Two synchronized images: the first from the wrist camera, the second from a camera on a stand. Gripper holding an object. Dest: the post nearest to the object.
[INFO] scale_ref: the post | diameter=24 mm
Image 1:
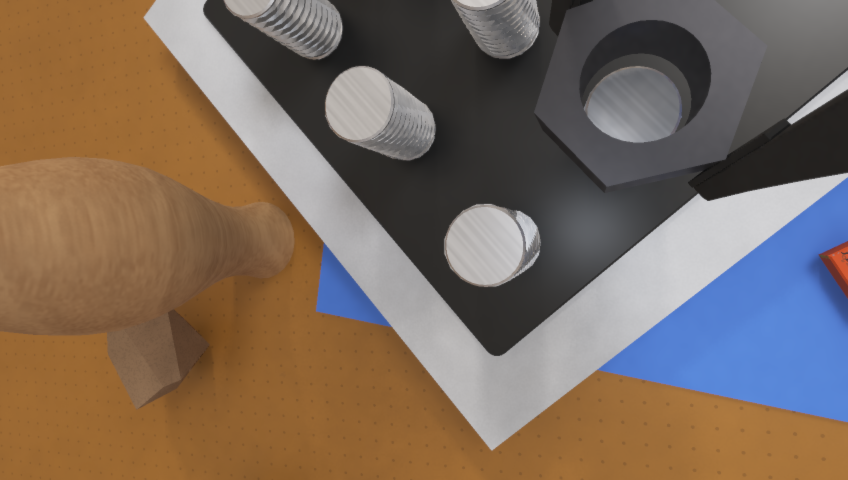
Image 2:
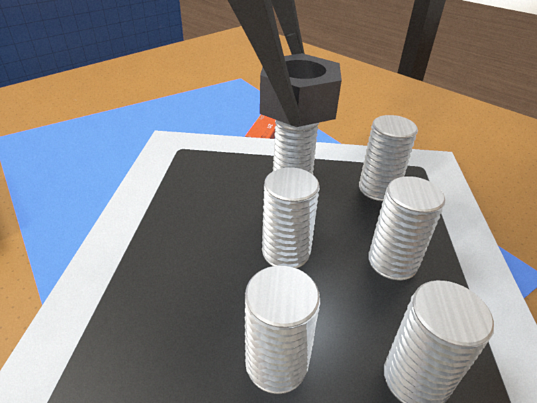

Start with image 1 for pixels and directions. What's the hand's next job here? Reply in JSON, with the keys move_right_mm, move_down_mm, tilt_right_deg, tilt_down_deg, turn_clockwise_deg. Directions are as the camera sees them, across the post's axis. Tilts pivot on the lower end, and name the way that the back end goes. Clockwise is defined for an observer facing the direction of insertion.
{"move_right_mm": 0.0, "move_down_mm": 0.0, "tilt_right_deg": 0, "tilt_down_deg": 0, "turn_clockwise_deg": 0}
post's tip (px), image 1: (632, 111)
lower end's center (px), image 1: (634, 105)
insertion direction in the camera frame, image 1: [0.31, -0.02, 0.95]
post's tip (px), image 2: (297, 118)
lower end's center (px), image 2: (298, 106)
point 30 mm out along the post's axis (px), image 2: (301, 62)
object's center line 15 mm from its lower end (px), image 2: (300, 79)
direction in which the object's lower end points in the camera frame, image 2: [-0.02, 0.77, 0.63]
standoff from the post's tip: 6.5 mm
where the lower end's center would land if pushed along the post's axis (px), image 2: (297, 118)
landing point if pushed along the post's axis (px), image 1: (632, 111)
